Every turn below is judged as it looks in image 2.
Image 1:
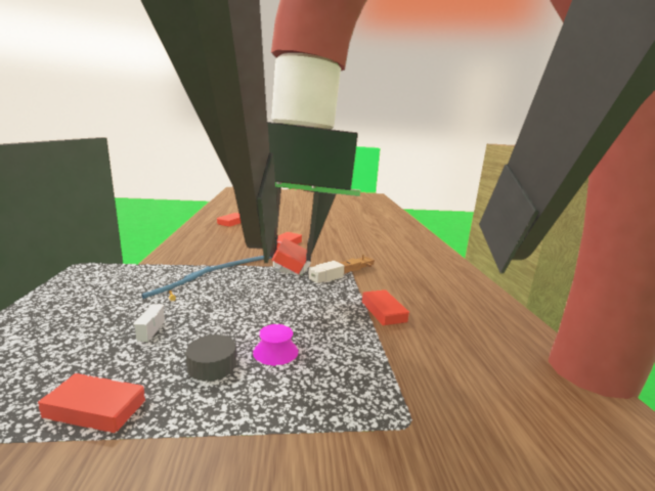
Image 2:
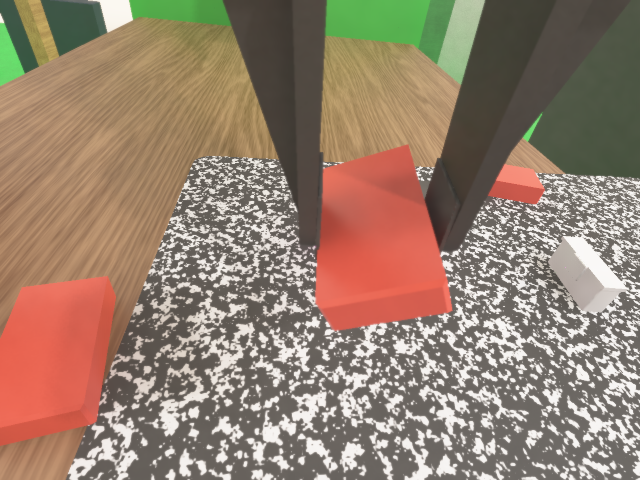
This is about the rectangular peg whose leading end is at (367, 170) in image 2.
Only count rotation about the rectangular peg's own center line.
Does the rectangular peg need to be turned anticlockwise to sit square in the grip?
no

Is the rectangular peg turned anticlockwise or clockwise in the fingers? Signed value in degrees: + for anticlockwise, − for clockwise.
22

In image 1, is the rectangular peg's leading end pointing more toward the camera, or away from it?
toward
